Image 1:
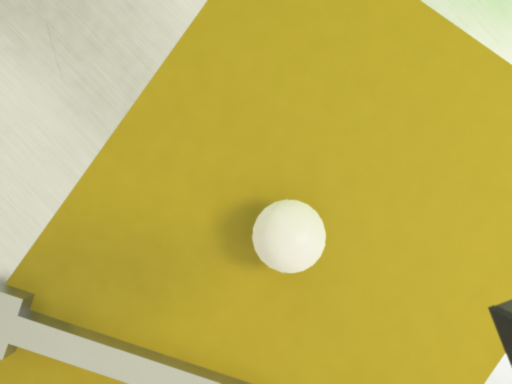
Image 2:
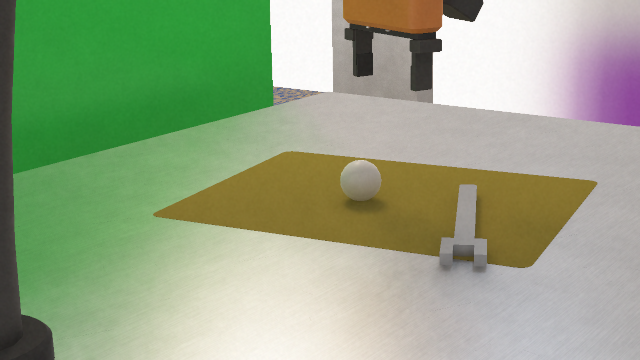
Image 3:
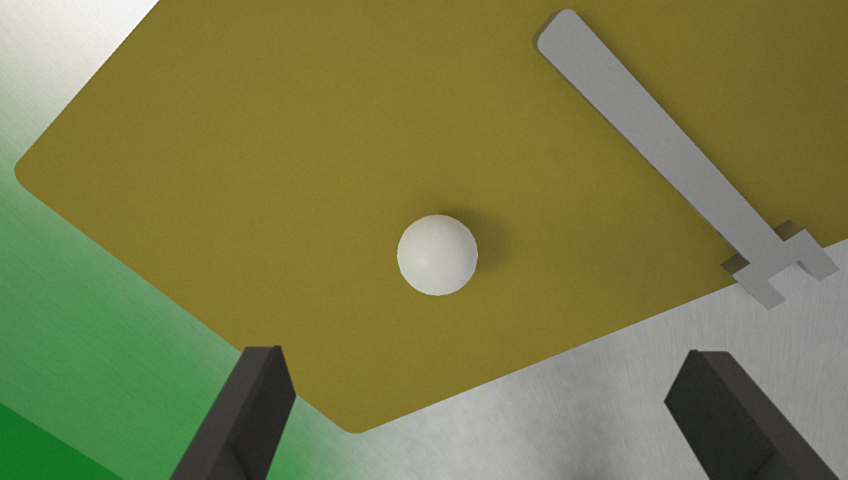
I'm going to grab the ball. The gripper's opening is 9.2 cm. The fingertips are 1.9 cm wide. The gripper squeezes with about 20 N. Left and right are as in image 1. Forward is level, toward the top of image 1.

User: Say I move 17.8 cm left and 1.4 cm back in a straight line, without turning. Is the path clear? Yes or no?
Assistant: Yes
